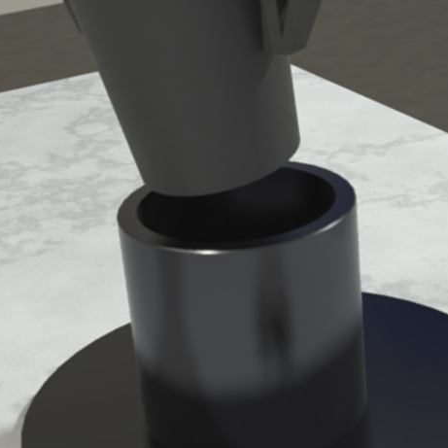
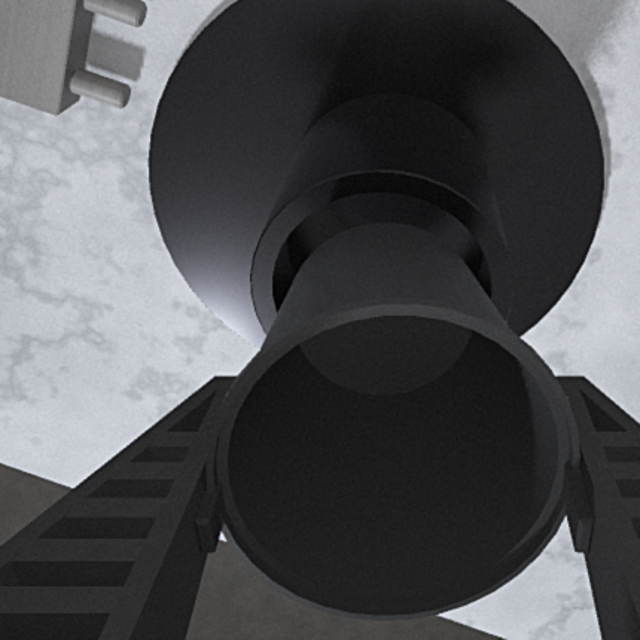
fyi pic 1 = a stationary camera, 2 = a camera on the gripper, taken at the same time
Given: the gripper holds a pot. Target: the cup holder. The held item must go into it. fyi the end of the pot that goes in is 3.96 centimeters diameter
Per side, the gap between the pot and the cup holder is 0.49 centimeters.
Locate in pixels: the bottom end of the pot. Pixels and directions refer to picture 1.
(220, 156)
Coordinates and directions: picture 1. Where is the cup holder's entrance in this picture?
(235, 201)
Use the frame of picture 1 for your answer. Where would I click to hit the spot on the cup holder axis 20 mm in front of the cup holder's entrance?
(228, 124)
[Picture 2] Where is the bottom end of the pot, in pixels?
(384, 313)
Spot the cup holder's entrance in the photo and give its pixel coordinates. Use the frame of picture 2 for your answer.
(382, 293)
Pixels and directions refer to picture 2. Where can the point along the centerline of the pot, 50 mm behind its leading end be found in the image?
(395, 460)
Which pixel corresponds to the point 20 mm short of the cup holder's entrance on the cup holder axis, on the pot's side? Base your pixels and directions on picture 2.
(377, 345)
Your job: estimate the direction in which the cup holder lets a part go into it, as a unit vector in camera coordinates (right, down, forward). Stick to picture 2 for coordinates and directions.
[0.00, -0.45, 0.89]
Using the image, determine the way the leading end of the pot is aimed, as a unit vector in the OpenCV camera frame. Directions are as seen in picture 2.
[-0.07, -0.32, 0.95]
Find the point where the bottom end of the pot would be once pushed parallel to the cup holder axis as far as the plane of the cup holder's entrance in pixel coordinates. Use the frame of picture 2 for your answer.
(386, 281)
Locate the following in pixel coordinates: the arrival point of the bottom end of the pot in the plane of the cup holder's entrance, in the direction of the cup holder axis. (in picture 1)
(225, 204)
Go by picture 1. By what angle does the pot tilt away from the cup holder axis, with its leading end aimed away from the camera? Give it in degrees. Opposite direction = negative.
+4
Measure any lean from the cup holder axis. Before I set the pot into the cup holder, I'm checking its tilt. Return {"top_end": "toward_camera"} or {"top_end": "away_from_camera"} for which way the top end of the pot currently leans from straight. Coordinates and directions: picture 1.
{"top_end": "toward_camera"}
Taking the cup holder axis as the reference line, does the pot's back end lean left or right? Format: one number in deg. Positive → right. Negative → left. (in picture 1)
-9
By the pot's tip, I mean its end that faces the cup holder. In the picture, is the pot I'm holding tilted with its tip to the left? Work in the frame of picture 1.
No
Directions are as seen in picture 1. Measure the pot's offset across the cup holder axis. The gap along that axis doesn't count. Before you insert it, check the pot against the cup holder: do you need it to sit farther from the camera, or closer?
Farther
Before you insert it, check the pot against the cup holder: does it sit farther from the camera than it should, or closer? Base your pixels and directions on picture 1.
Closer
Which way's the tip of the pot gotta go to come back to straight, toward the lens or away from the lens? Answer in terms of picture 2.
Toward
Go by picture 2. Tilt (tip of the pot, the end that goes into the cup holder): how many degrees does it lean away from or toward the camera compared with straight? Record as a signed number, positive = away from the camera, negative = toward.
9°
